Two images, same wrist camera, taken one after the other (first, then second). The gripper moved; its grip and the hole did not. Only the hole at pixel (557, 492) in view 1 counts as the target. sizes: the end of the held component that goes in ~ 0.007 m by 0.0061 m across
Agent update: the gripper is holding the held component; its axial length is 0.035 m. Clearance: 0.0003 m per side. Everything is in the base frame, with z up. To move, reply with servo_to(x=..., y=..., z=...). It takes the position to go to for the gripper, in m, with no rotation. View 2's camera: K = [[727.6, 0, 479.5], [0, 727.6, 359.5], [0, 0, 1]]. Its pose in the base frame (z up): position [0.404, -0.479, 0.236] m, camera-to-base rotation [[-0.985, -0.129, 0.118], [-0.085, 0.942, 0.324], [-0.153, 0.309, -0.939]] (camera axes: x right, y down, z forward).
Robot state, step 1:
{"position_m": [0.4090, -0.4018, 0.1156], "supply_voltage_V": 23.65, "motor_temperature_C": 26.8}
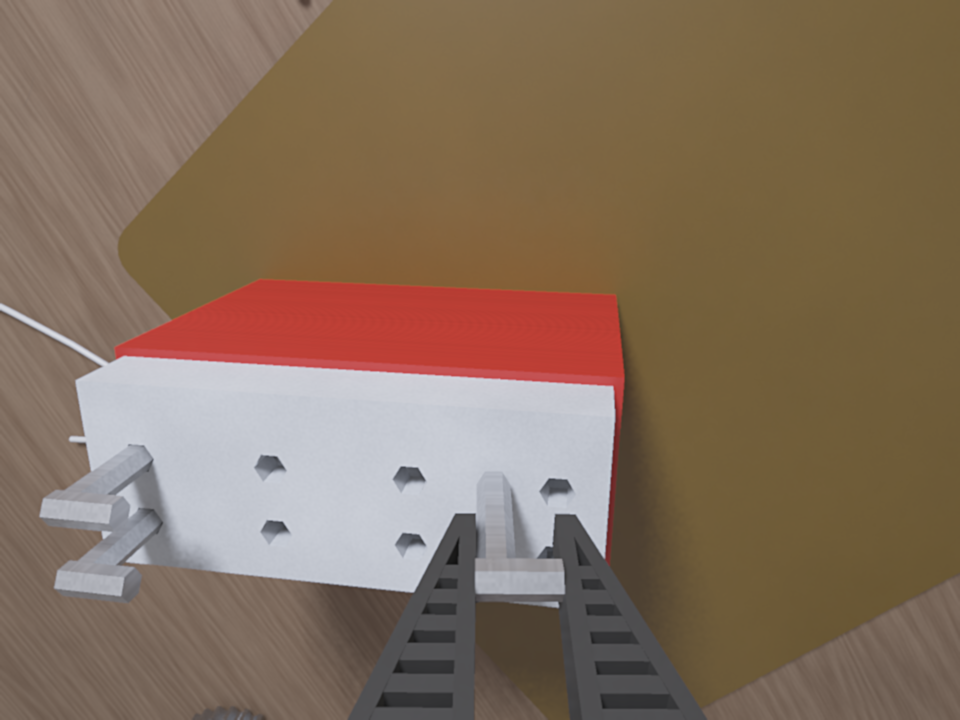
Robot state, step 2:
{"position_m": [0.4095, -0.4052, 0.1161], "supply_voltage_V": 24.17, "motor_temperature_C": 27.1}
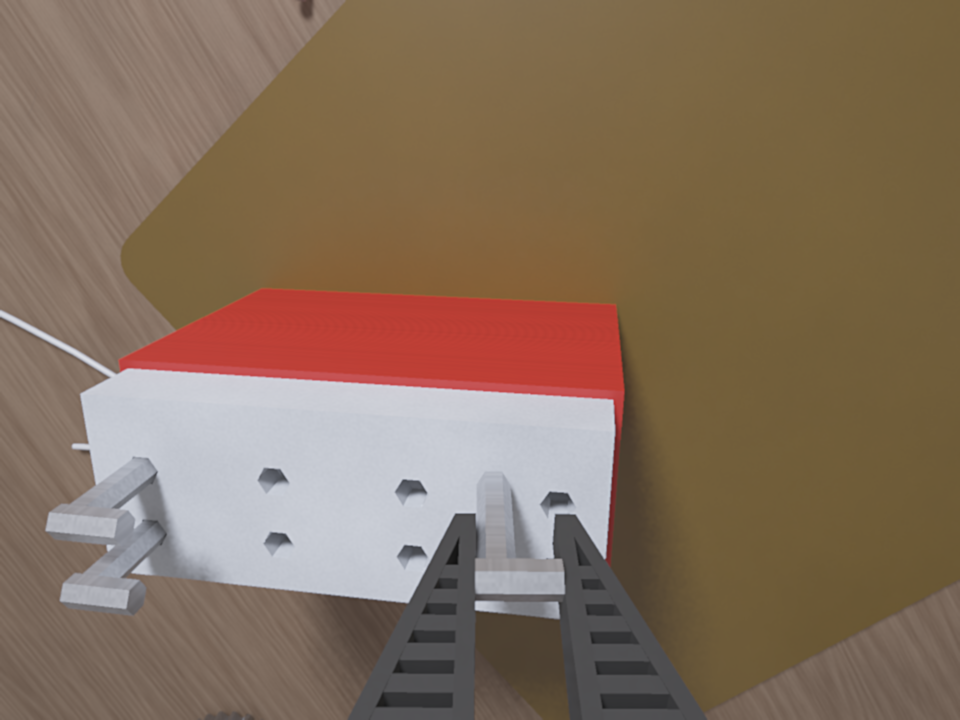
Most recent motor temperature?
27.1 C
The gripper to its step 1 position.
servo_to(x=0.4090, y=-0.4018, z=0.1156)
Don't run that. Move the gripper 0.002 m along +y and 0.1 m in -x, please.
servo_to(x=0.3095, y=-0.4032, z=0.1161)
